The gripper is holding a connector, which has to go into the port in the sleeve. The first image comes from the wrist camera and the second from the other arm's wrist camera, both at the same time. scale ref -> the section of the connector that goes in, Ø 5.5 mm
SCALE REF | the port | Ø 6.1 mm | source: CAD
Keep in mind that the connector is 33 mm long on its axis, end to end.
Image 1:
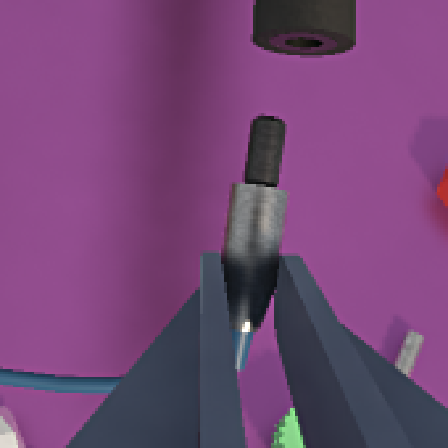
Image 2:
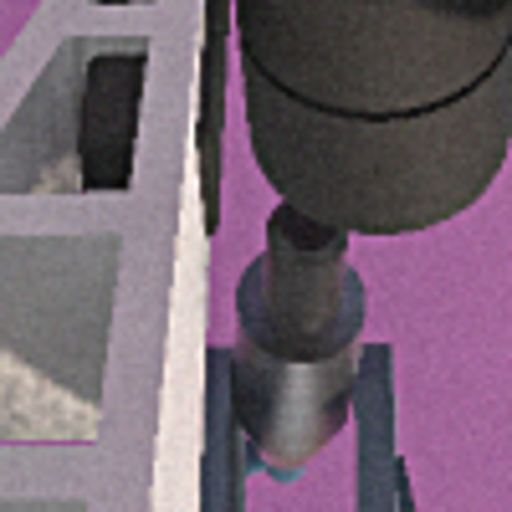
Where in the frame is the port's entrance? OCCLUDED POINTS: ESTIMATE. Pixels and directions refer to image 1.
(303, 42)
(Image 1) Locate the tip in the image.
(269, 117)
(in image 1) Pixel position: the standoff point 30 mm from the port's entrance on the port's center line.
(295, 233)
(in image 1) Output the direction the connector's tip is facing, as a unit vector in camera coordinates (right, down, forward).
[0.14, -0.99, -0.01]
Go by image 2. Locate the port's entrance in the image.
(378, 117)
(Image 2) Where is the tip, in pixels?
(308, 224)
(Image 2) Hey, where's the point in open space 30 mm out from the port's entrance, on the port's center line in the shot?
(385, 351)
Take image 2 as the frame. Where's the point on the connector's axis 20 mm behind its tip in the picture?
(295, 358)
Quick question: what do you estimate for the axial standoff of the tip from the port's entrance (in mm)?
12
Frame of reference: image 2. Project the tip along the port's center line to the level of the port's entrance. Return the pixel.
(300, 118)
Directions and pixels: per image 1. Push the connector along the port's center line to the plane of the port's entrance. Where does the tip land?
(273, 40)
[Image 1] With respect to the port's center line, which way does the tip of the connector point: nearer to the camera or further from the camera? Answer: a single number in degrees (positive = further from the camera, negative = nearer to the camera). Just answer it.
-1.4
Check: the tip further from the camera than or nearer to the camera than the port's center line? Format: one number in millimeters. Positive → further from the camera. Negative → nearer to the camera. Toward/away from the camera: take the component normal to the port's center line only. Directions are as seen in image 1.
-1
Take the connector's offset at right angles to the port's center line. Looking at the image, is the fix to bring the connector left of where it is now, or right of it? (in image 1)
The fix is to bring it right.
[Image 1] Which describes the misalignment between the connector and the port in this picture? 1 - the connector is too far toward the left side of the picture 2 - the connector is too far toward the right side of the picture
1
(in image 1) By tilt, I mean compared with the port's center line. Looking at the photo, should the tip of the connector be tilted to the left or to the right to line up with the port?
To the left.
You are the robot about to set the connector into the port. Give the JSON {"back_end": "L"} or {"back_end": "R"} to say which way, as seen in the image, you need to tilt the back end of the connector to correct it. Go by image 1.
{"back_end": "R"}
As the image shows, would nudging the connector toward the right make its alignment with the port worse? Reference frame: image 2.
No
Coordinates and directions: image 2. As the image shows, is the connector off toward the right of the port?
No
